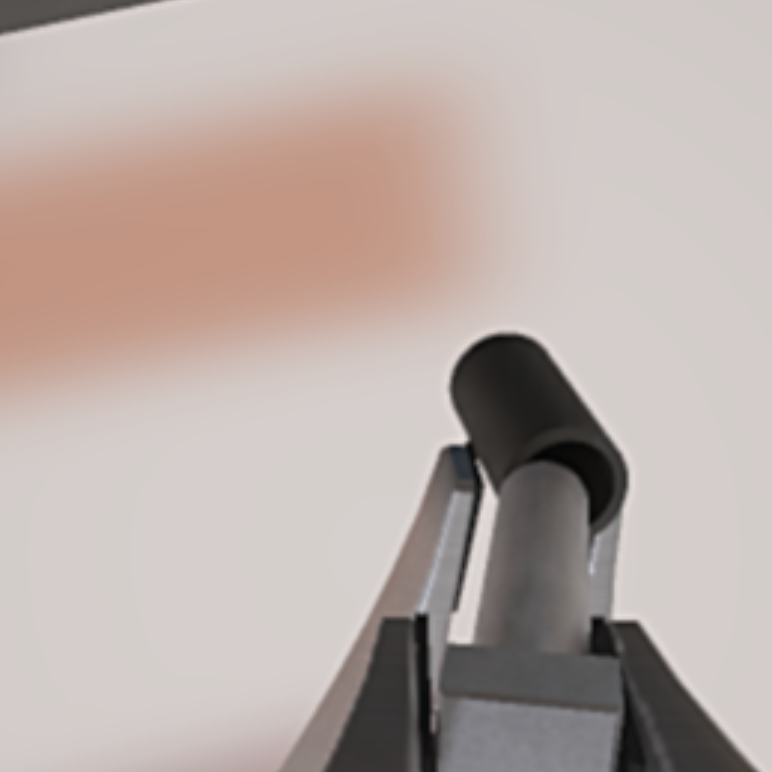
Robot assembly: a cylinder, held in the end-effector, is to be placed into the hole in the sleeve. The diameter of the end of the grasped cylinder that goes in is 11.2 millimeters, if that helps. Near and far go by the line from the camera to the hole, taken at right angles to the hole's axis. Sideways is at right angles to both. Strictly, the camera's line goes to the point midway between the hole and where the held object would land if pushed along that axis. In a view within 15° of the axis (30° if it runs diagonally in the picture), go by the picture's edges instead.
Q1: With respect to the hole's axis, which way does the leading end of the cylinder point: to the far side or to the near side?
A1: far side
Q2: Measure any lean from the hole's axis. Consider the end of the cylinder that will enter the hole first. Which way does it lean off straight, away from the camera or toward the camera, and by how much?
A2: Away from the camera, 15°
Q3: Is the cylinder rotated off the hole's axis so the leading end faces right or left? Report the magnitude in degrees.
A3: 9° right
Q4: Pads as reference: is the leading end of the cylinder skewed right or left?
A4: right
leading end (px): (542, 505)
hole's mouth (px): (565, 488)
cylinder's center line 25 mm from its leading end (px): (537, 571)
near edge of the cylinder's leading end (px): (521, 467)
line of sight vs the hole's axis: 29°
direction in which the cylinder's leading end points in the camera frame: [0.13, -0.32, 0.94]
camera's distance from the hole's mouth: 17.9 cm
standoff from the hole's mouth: 4.3 mm
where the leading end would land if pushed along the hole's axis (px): (534, 491)
